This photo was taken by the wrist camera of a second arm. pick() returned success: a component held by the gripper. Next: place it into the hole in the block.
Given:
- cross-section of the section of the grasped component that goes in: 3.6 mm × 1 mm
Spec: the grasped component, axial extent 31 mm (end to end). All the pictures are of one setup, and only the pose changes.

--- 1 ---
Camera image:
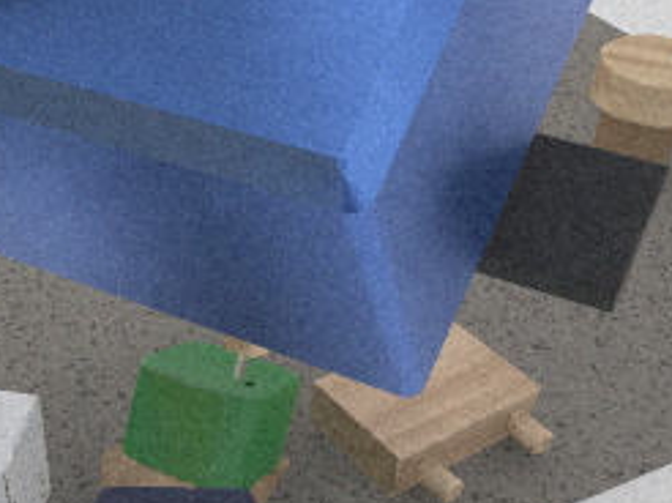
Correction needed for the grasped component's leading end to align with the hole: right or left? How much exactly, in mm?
2.3 mm right
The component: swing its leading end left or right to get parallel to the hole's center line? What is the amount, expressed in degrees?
0 deg
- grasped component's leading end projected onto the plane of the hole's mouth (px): (235, 392)
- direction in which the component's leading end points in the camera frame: [-0.22, 0.91, 0.35]

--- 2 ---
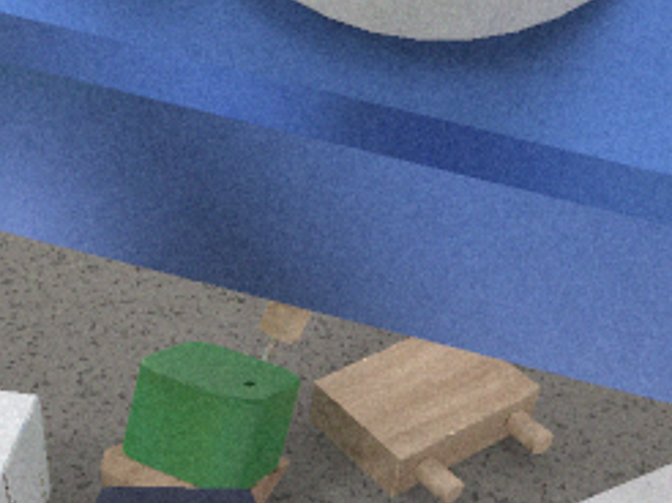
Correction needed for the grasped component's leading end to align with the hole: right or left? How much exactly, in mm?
2.0 mm left
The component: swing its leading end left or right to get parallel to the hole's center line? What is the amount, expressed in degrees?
10 deg right
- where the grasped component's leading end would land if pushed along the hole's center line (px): (257, 393)
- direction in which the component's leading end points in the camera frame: [-0.38, 0.84, 0.39]

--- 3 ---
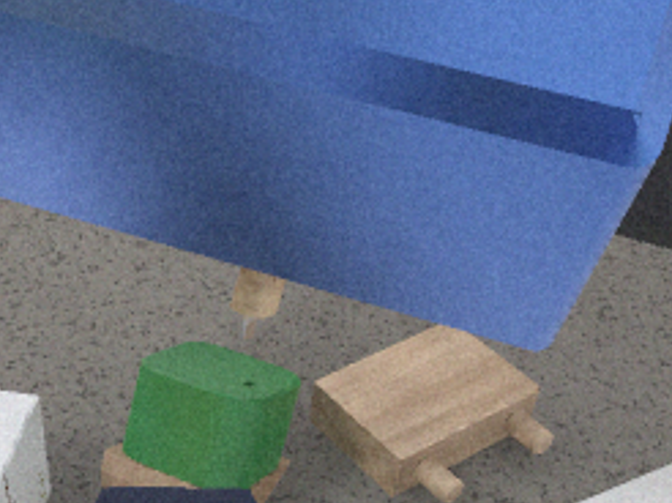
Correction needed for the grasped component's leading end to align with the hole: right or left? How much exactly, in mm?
3.1 mm right
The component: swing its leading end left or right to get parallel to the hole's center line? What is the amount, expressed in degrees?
2 deg right
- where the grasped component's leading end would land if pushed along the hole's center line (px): (232, 389)
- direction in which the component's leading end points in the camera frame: [-0.24, 0.87, 0.44]

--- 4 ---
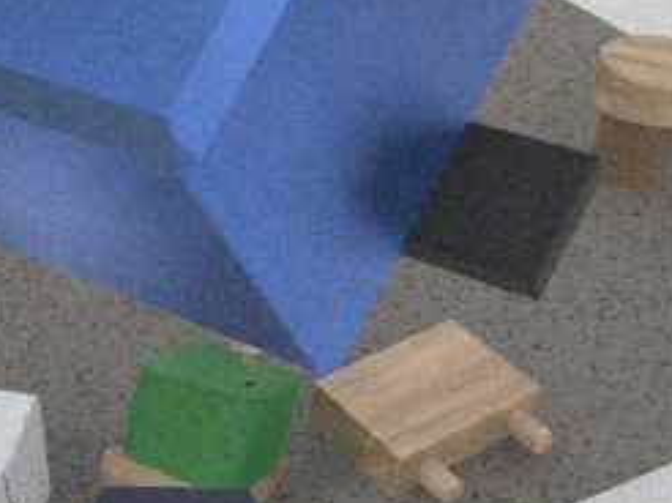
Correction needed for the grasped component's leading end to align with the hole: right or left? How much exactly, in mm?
1.2 mm right
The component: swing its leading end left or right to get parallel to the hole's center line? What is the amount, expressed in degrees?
4 deg left
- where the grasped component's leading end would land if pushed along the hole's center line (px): (242, 386)
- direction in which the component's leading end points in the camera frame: [-0.14, 0.91, 0.40]
